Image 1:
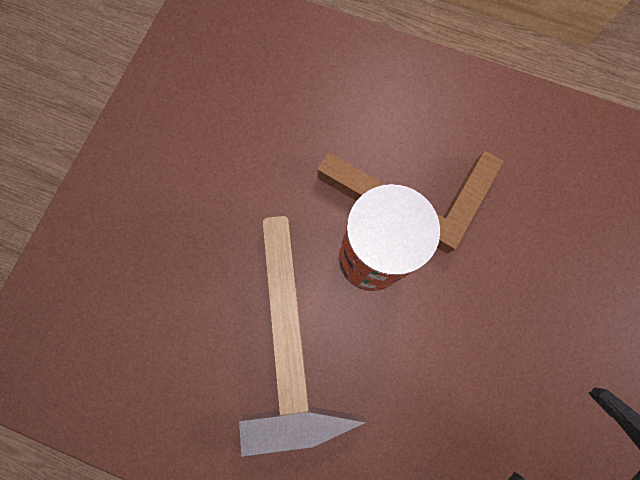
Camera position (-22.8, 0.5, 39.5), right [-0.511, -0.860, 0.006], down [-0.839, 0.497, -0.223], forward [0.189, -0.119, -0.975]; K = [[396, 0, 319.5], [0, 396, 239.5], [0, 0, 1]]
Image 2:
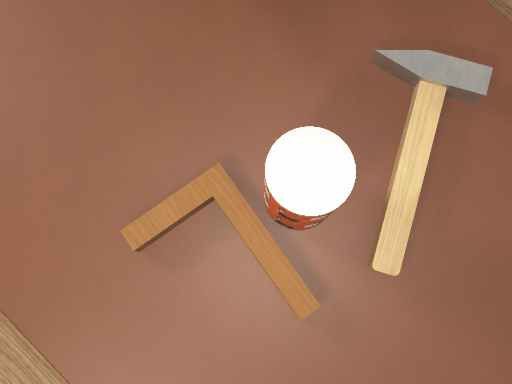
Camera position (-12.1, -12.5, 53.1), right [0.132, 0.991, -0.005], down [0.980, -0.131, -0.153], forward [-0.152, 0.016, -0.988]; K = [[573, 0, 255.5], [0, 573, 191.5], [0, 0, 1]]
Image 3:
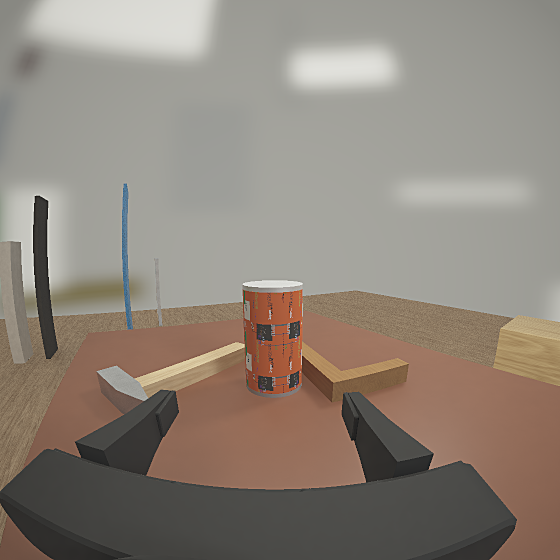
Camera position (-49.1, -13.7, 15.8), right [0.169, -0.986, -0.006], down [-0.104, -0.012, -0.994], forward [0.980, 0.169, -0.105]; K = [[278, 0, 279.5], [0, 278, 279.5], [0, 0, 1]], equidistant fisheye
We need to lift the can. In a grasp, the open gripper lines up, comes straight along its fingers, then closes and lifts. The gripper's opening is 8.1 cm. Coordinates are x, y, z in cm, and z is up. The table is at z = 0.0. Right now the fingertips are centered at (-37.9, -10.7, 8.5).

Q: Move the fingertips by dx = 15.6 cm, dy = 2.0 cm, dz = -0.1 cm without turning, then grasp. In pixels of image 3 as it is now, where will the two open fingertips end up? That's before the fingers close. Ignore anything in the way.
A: (236, 323) and (315, 323)

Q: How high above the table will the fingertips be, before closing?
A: 8.4 cm

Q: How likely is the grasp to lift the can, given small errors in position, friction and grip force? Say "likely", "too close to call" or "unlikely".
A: unlikely
